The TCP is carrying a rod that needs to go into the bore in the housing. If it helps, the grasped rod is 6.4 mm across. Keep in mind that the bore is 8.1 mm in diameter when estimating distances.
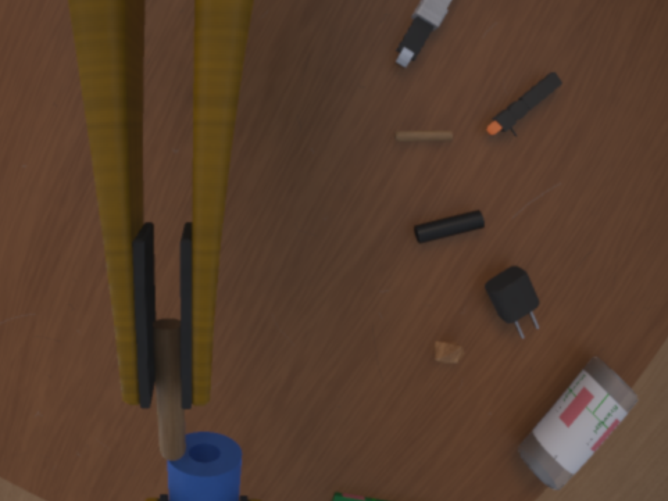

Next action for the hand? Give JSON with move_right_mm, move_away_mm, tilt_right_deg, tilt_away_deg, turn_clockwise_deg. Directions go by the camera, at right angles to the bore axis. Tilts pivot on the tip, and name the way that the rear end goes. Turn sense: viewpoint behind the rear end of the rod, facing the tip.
{"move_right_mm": 7.8, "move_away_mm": 3.1, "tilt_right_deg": 1, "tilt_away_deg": 0, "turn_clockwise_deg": 0}

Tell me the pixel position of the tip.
(173, 458)

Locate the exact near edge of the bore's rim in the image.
(205, 462)

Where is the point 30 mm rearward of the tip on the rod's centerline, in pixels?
(168, 346)

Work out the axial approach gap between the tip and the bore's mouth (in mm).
0.7 mm

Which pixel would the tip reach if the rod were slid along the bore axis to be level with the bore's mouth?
(173, 460)

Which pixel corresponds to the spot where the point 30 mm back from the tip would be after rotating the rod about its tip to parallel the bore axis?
(170, 346)

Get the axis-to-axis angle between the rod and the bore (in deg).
1 deg
